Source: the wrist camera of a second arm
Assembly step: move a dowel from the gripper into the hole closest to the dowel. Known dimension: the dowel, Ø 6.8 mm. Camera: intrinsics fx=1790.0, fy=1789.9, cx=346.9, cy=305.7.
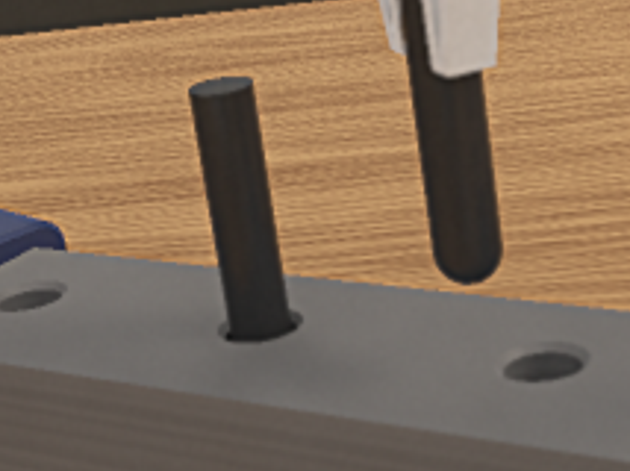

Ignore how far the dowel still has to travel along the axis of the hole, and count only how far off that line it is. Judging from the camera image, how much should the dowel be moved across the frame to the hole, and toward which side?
6 mm toward the right
